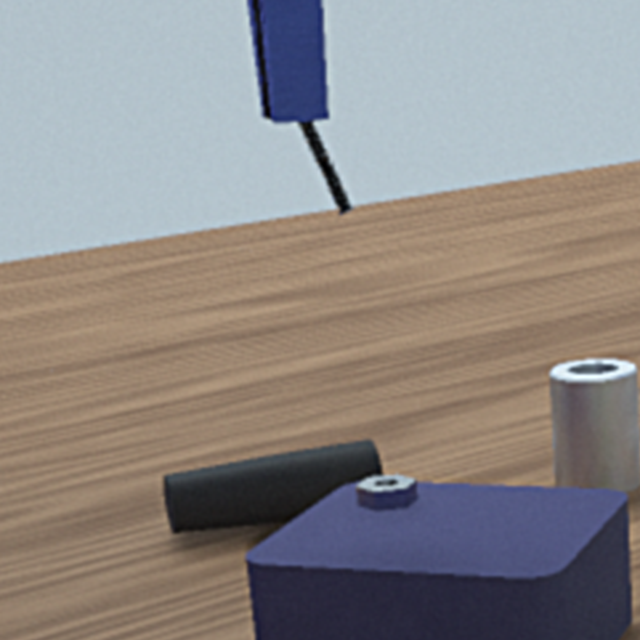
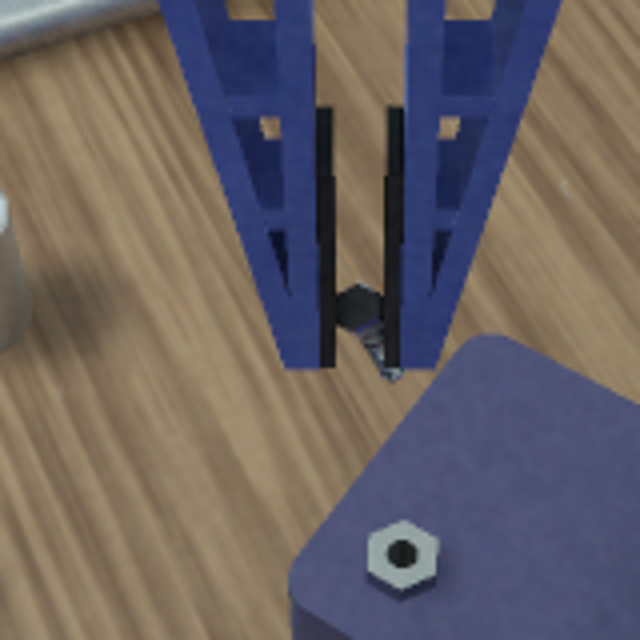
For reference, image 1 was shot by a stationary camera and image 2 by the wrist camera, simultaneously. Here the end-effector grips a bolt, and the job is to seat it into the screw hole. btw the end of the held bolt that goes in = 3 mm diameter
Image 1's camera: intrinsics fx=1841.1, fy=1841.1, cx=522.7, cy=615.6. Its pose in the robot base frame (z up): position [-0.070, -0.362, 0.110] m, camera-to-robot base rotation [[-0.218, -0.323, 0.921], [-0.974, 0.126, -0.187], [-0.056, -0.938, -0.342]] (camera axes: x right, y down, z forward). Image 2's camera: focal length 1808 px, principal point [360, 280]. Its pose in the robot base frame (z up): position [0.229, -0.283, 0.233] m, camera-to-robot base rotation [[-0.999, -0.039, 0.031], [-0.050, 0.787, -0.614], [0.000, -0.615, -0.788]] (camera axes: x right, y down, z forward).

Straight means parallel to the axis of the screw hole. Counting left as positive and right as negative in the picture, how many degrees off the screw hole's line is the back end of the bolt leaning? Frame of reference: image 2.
9°
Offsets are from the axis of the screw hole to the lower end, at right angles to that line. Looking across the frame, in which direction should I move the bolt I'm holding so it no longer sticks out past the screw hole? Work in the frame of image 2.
To the right.
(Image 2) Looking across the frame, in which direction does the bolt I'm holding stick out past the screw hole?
To the left.
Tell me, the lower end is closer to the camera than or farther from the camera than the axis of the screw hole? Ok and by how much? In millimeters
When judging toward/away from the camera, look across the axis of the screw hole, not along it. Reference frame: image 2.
closer, 2.4 mm
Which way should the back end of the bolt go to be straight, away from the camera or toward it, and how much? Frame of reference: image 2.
Away from the camera, 19 degrees.
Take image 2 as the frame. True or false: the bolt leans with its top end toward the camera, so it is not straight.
True
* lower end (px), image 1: [347, 212]
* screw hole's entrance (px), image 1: [386, 482]
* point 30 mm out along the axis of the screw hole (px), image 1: [371, 306]
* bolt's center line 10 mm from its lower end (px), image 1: [320, 154]
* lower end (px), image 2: [392, 369]
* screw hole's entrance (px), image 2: [402, 554]
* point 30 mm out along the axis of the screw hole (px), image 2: [407, 427]
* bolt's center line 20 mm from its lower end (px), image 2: [361, 313]
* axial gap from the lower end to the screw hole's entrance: 45.1 mm
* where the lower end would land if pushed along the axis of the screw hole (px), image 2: [387, 570]
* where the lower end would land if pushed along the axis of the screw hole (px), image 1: [370, 481]
